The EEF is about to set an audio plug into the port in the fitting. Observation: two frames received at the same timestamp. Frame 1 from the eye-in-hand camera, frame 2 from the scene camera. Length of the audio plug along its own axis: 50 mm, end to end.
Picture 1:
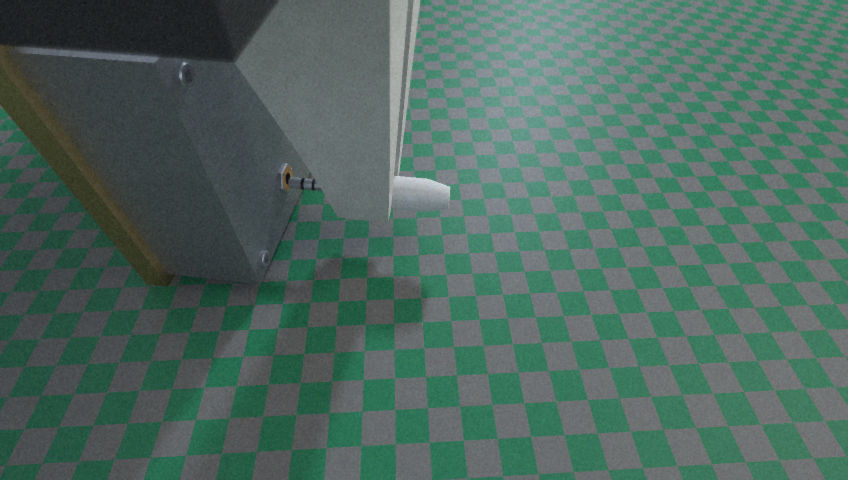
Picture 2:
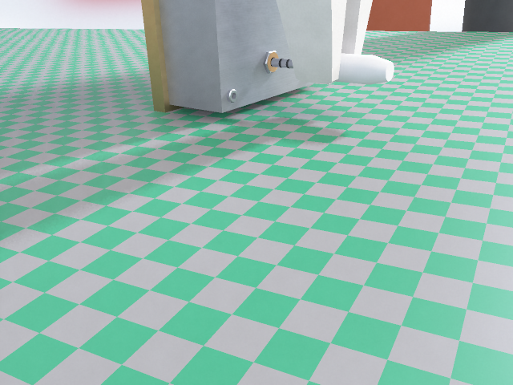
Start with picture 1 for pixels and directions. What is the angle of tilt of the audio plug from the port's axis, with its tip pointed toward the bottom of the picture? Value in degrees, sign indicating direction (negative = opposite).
0.0
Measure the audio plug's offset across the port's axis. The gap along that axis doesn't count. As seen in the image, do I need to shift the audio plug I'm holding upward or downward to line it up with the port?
upward
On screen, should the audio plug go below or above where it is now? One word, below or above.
above
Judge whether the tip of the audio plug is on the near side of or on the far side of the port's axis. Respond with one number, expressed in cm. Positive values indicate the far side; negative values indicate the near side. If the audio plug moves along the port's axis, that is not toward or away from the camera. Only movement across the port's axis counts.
-0.15
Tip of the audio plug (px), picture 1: x=289, y=182
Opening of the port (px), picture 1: x=287, y=178
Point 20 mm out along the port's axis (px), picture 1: x=349, y=184
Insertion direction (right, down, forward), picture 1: [-0.99, -0.10, 0.08]
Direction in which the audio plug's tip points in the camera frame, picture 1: [-0.99, -0.10, 0.08]
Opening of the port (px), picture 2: x=273, y=62
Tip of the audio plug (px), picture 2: x=272, y=62
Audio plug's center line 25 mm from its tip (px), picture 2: x=326, y=66
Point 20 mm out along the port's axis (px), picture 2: x=315, y=65
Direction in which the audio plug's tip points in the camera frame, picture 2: [-0.79, -0.21, 0.58]
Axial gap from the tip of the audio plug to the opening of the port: 0.12 cm
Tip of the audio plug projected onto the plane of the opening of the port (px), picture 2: x=270, y=62
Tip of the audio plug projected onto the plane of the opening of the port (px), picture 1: x=285, y=182
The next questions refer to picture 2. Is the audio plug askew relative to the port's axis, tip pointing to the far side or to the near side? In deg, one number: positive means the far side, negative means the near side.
0.0
